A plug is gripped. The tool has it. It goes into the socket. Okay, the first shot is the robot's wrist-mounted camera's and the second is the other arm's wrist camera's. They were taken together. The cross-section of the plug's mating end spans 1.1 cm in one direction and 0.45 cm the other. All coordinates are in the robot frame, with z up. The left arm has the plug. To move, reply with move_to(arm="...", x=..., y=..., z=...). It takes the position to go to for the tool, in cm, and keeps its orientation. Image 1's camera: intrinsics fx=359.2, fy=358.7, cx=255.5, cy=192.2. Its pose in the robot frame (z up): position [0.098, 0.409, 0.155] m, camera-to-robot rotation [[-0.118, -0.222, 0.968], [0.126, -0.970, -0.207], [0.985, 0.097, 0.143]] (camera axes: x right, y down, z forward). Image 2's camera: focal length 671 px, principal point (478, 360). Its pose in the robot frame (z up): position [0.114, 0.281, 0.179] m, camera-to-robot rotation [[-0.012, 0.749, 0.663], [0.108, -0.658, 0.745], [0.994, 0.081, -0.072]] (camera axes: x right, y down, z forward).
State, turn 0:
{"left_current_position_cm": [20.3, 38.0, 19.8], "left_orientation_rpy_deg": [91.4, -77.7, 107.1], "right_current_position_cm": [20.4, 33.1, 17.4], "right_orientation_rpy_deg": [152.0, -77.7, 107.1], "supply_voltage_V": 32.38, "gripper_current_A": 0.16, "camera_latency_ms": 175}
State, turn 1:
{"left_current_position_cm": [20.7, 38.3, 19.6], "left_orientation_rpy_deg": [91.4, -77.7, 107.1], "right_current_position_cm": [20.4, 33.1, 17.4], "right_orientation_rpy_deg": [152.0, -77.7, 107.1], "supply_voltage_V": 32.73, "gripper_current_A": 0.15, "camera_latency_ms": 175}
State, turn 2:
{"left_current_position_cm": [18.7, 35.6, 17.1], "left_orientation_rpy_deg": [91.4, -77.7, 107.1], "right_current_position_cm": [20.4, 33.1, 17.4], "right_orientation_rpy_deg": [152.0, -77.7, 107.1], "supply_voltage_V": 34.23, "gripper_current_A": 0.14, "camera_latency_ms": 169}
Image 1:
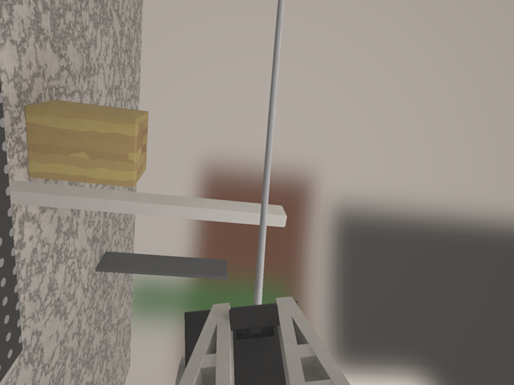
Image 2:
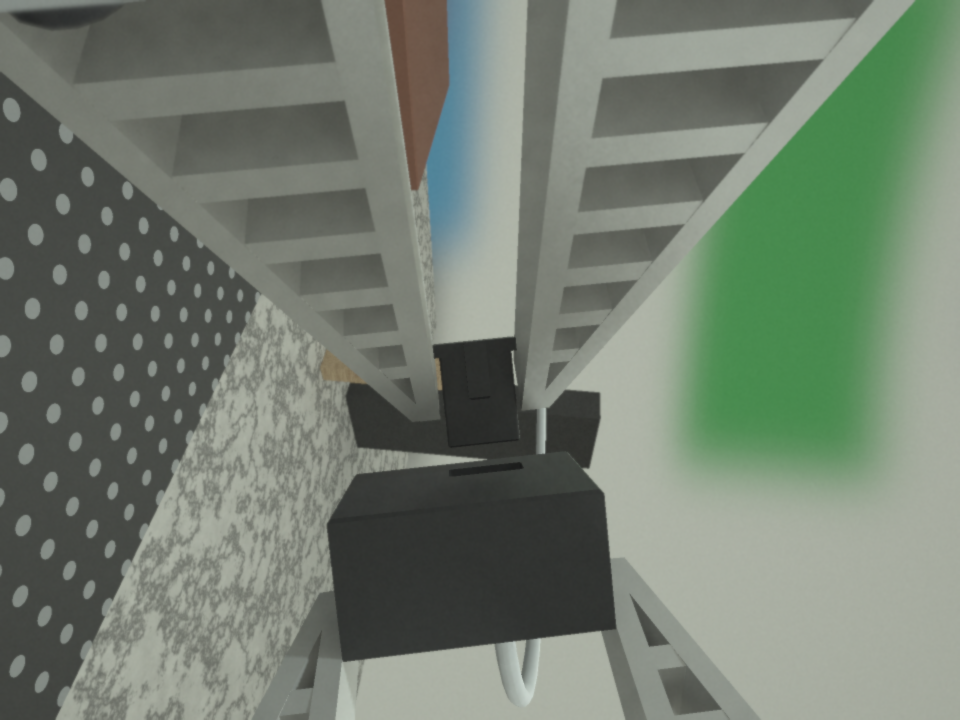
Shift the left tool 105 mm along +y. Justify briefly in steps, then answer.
Now at [18.7, 35.6, 17.1]
Move by [0.0, 10.5, 0.0]
x: 18.7 + 0.0 = 18.7
y: 35.6 + 10.5 = 46.1
z: 17.1 + 0.0 = 17.1
=> move_to(arm="left", x=18.7, y=46.1, z=17.1)
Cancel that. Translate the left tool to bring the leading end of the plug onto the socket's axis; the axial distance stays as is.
move_to(arm="left", x=18.6, y=35.5, z=17.1)
